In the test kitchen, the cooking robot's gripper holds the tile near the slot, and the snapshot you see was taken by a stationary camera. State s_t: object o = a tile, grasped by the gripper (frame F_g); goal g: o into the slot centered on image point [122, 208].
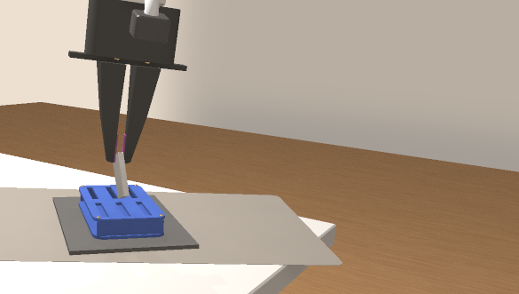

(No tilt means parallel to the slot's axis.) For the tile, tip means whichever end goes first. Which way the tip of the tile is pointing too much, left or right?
It points too much to the right.
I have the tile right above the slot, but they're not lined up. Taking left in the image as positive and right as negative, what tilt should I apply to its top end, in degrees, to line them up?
-10°
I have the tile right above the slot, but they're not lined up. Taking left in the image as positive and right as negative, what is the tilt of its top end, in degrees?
10°
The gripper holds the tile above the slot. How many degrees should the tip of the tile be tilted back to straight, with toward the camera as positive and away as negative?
-17°
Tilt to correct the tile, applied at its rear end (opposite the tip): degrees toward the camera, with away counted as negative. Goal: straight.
17°
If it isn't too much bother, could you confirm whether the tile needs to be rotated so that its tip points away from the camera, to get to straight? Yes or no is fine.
Yes
